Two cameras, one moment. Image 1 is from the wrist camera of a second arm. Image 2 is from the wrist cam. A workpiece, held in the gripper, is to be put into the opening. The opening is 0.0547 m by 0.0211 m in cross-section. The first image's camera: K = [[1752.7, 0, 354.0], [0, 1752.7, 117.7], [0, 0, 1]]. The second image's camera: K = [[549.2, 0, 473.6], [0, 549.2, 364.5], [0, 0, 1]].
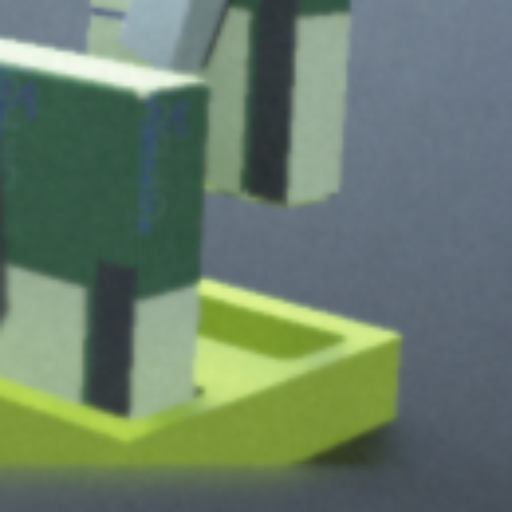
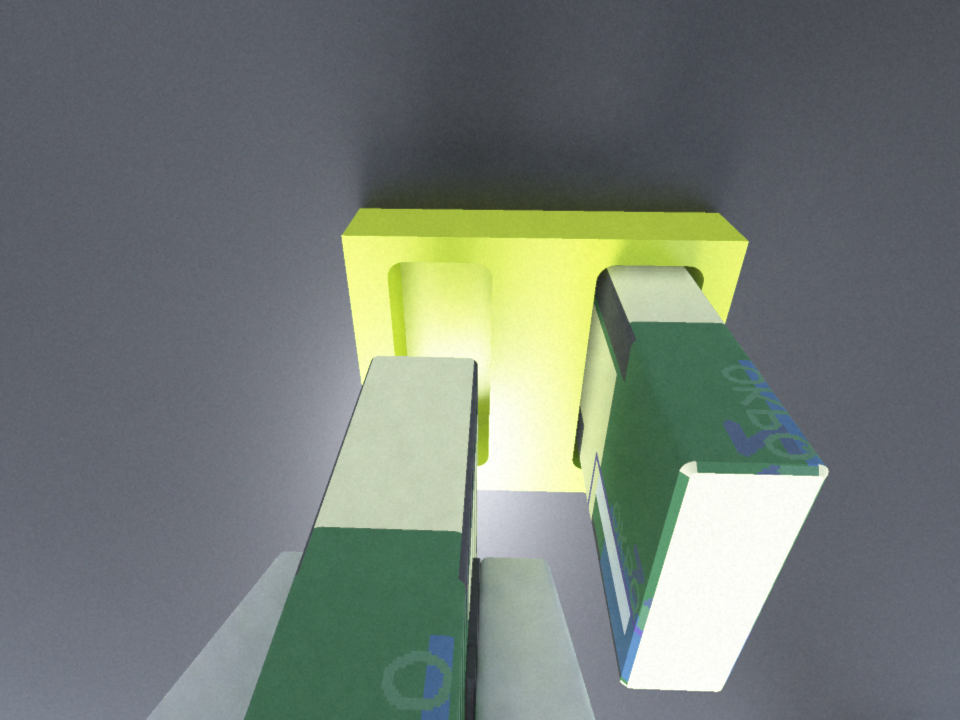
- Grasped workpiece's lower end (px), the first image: [208, 178]
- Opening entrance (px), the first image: [208, 316]
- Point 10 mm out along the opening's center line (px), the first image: [211, 267]
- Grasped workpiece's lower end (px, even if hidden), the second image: [431, 468]
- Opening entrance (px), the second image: [443, 376]
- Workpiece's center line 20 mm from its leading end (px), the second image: [417, 561]
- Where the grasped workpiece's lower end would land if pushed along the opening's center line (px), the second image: [443, 383]
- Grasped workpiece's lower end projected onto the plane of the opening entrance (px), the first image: [201, 314]

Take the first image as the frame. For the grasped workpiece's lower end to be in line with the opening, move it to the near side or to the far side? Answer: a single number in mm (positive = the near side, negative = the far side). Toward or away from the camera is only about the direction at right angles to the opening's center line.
1

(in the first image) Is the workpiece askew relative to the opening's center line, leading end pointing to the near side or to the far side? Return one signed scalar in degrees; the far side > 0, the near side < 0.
0
